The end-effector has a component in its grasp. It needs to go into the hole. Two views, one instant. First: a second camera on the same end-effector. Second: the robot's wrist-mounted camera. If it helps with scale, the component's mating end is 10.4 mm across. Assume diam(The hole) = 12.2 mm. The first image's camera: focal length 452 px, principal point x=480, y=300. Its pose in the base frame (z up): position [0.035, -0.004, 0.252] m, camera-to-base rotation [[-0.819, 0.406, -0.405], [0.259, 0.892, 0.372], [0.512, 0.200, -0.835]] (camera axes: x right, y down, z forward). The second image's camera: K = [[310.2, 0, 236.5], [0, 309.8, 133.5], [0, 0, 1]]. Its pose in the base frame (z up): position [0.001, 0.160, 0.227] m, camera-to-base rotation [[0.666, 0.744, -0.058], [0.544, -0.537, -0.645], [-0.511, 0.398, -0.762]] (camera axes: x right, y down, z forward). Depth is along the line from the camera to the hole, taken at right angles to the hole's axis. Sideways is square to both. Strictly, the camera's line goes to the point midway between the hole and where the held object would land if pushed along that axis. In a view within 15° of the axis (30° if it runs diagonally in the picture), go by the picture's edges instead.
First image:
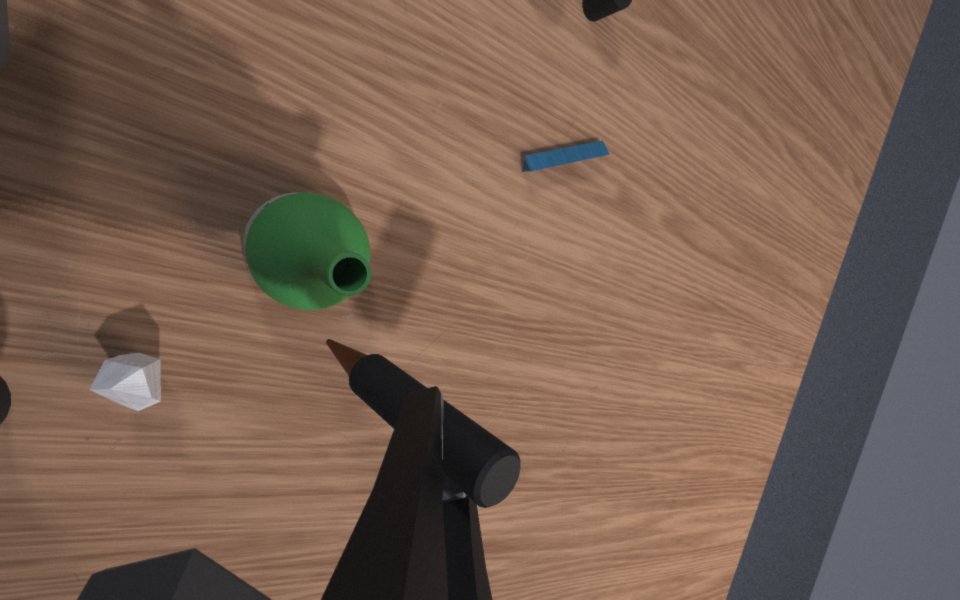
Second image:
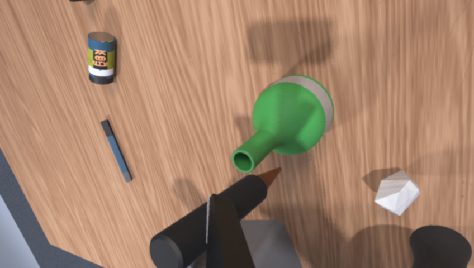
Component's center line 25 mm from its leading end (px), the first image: x=361, y=368
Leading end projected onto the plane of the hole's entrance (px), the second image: x=281, y=167
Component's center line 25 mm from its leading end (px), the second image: x=258, y=184
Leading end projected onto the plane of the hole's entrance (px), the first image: x=327, y=340
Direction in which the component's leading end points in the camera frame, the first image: [-0.65, -0.27, 0.71]
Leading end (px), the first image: x=328, y=341
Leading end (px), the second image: x=279, y=169
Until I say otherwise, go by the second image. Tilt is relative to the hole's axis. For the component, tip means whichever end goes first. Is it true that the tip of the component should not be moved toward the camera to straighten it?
No
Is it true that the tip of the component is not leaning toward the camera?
Yes
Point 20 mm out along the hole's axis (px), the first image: x=367, y=283
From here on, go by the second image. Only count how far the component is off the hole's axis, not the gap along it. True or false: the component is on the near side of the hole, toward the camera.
True
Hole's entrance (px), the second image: x=242, y=161
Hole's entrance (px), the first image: x=350, y=274
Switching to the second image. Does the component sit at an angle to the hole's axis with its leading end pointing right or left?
Right
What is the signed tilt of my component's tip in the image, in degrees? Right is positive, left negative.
7°
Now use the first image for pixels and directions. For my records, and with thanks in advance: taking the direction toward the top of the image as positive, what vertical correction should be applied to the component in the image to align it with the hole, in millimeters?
+23 mm
